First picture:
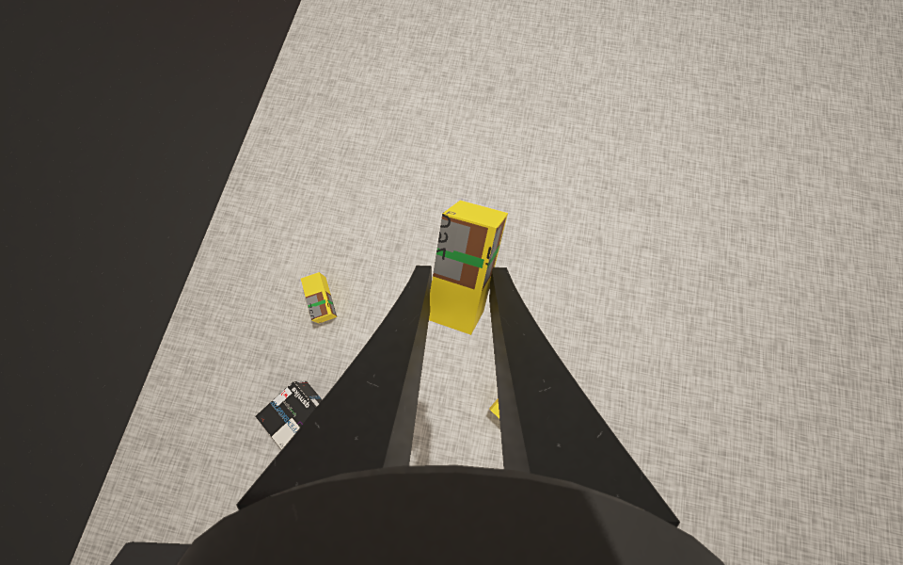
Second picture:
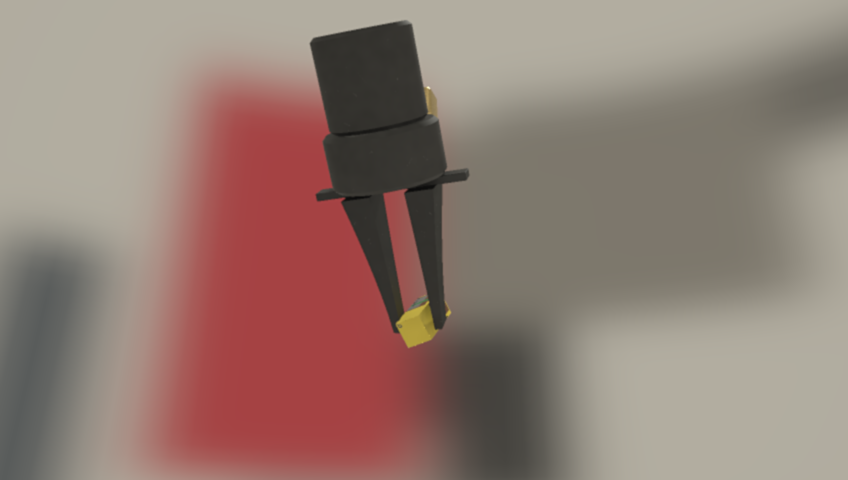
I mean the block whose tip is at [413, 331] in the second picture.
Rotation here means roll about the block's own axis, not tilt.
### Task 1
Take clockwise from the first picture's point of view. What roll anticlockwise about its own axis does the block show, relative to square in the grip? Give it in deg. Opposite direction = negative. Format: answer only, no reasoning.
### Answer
-18
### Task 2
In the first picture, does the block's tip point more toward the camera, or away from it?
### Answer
Away
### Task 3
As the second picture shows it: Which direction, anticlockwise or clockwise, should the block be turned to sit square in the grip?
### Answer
Clockwise
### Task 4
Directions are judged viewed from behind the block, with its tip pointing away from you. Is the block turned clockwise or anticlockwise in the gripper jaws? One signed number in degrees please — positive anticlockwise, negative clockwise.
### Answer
-18
